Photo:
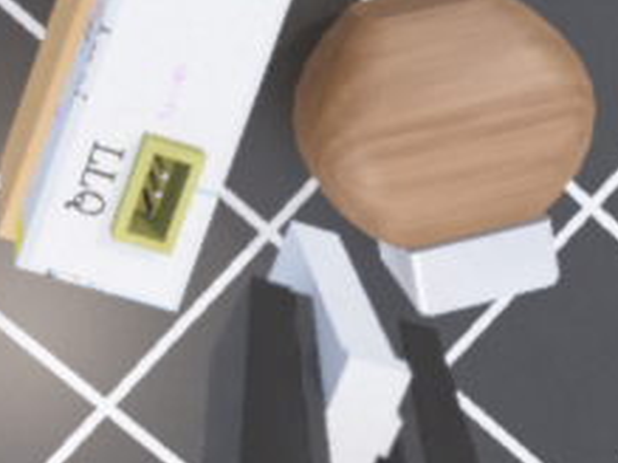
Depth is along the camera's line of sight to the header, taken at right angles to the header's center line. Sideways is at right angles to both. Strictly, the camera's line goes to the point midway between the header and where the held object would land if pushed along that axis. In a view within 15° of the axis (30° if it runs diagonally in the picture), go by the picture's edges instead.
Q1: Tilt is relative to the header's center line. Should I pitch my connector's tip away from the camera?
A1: Yes.
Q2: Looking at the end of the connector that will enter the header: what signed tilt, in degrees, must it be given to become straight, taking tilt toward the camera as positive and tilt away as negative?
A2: -4°
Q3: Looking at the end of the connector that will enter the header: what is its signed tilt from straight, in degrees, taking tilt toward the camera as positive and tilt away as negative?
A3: 4°
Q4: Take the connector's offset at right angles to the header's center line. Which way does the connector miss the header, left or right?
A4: right
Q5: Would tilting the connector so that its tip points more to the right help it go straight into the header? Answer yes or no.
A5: no
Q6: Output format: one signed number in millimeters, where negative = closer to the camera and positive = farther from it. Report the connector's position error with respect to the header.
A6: -3.6
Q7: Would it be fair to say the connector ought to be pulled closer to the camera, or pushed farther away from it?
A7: pushed
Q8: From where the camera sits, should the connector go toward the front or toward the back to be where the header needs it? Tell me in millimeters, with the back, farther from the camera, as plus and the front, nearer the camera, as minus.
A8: +3.6 mm
